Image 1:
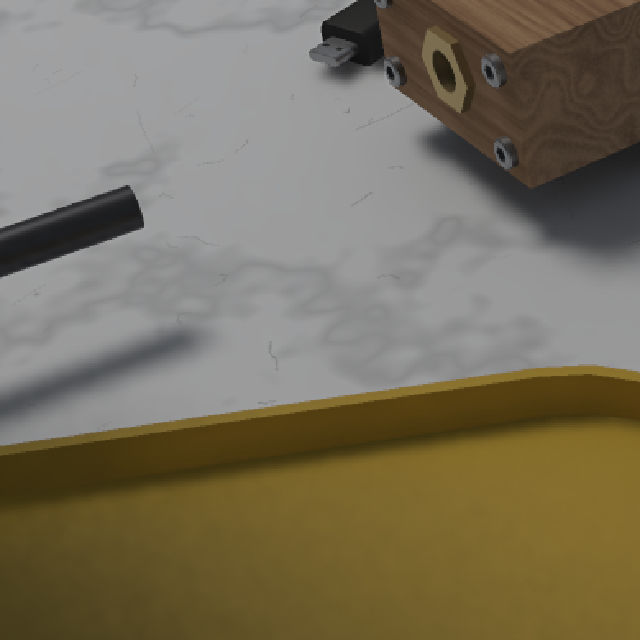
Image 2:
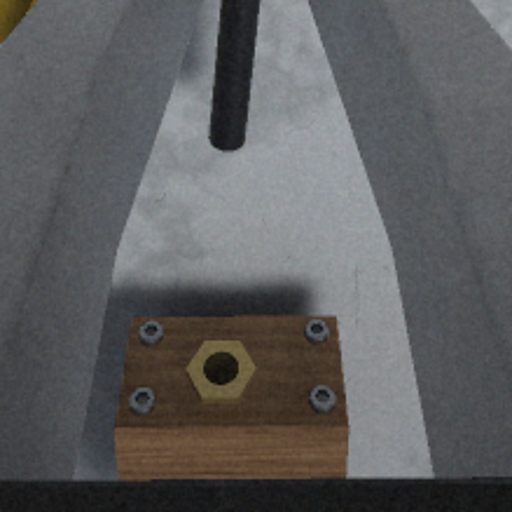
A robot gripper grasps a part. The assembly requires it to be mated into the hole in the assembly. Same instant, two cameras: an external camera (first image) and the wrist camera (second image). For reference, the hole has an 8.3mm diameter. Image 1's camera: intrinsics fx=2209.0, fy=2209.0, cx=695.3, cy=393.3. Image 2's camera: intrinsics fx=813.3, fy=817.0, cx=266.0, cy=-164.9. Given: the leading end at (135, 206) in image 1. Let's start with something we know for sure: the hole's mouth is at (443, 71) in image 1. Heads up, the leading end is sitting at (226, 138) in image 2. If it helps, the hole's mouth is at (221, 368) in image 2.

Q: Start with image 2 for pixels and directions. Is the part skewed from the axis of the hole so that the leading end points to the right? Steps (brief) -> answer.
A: Leading end at (226, 138)
30 mm back along its center line: (239, 14)
If it were straight, that would be at (225, 14)
The difference has a component of 13.7 px to the right
At about 5.0 px/mm, that's 13.7 / 5.0 = 2.7 mm
Its tail end leans asin(2.7 / 30) = 5° that way, so its leading end points to the left
Answer: No
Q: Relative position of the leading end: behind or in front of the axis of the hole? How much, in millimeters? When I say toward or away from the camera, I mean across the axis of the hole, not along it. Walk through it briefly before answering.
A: Image 2: leading end at (226, 138), hole at (221, 368)
Image 1: leading end at (135, 206), hole at (443, 71)
Let g be the gap along the axis, d the offset away from image 2's camera, and s the offset to the right in image 2
s ≈ 1.9 mm
In image 2 it looks 40.5 mm out along the axis: 0.62 g + 0.79 d - 0.01 s = 40.5
In image 1 it looks 57.9 mm out along the axis: 0.92 g + 0.19 d + 0.34 s = 57.9
Solving: g = 61.6 mm, d = 2.9 mm
Answer: 2.9 mm behind
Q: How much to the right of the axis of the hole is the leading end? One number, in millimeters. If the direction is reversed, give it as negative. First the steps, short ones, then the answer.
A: Leading end at (226, 138), hole at (221, 368)
Gap along the axis ≈ 61.5 mm
Pushed straight in, it lands at (229, 354)
Its miss has a component of 8.2 px to the right
Scale that way ≈ 4.28 px/mm
Offset = 8.2 / 4.28 = 1.9 mm
Answer: 1.9
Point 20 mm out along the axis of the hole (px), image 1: (348, 109)
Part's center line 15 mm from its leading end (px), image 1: (51, 235)
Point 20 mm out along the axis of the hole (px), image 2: (220, 302)
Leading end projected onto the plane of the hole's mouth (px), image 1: (441, 84)
